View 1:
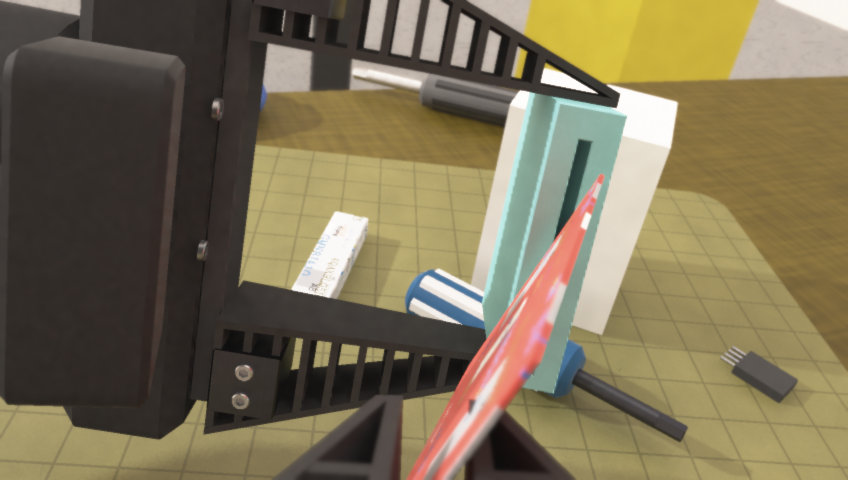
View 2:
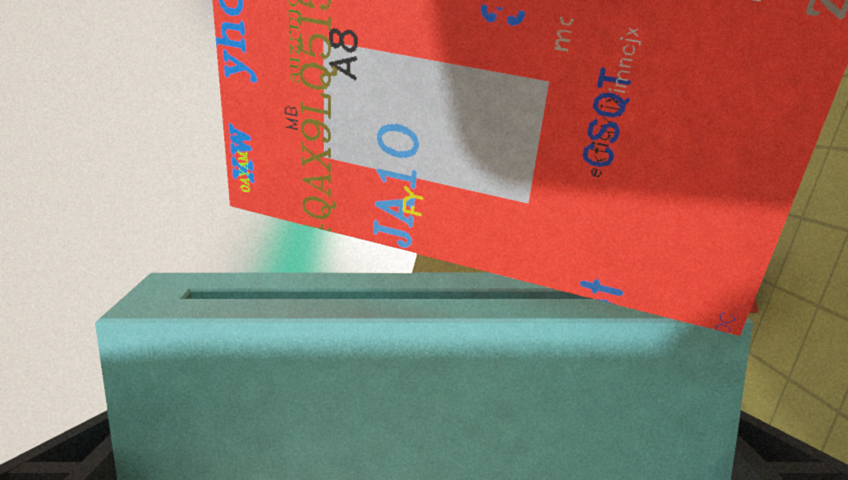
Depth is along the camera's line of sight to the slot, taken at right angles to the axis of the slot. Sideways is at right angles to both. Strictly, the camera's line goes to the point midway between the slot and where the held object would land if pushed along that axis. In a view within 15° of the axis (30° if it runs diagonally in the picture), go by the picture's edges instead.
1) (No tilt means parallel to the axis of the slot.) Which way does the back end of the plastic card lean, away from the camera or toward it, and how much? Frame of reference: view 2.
Toward the camera, 15 degrees.
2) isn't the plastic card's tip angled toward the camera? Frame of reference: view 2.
no
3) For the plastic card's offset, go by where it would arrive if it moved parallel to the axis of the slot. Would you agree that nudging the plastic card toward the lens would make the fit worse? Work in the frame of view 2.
Yes
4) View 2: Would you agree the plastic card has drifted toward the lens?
Yes
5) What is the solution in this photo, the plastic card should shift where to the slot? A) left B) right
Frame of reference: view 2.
A
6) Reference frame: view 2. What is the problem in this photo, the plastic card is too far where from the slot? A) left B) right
B
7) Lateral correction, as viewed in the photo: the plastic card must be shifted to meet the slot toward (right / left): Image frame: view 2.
Left
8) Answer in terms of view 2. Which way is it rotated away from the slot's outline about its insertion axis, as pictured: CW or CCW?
CW
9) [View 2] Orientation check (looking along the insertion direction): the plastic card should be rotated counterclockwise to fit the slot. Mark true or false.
True
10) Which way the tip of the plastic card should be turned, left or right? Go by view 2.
It should be turned to the right.
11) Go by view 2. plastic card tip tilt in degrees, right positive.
-5
